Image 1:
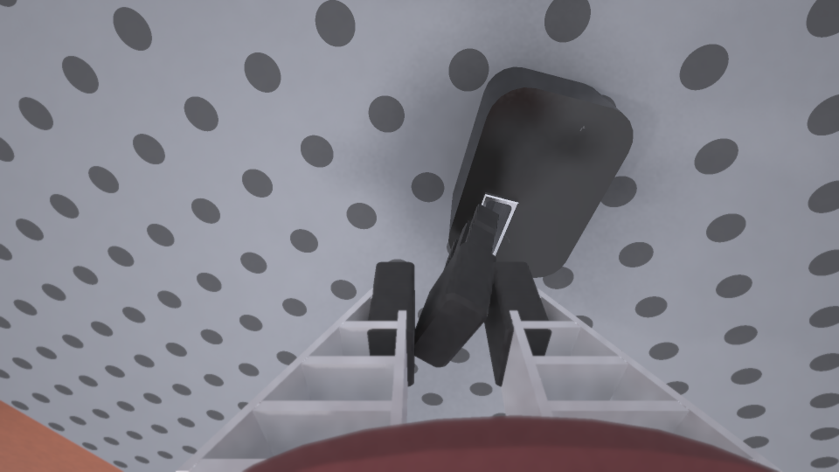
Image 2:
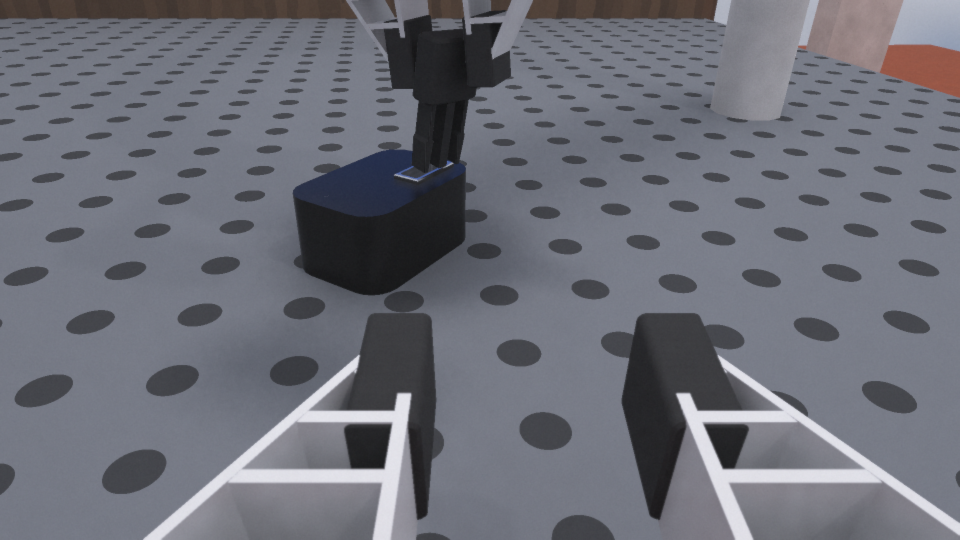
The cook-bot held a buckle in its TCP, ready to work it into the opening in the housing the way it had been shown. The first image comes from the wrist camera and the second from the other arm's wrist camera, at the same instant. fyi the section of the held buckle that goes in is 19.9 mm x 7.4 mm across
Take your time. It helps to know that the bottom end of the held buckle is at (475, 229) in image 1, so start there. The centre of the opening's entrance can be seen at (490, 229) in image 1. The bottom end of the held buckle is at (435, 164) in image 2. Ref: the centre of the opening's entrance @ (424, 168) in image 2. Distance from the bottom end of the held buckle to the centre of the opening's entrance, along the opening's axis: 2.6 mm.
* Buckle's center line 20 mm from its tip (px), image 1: (465, 264)
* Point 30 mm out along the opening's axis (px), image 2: (422, 88)
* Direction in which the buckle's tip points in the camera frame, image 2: [-0.16, 0.82, 0.56]
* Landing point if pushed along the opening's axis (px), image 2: (435, 170)

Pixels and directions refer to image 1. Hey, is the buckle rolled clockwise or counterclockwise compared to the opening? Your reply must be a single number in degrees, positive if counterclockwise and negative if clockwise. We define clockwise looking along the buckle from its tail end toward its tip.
-11.9

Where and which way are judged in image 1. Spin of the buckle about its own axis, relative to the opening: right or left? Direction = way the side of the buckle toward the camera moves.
Right
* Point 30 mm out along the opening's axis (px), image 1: (494, 289)

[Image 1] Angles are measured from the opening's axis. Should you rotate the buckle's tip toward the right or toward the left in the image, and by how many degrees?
Toward the left, 8.7°
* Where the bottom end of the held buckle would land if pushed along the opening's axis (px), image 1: (475, 225)

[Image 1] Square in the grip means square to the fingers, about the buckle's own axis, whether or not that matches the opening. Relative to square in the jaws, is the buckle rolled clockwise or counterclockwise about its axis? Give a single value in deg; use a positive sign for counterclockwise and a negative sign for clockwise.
-24.5
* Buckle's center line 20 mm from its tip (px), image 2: (442, 113)

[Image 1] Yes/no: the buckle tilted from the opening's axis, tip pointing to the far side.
Yes

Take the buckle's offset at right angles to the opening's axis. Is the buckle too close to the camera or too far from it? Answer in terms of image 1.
Too close

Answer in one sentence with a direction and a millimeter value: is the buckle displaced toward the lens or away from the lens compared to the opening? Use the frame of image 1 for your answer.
It is displaced 1.8 mm toward the lens.
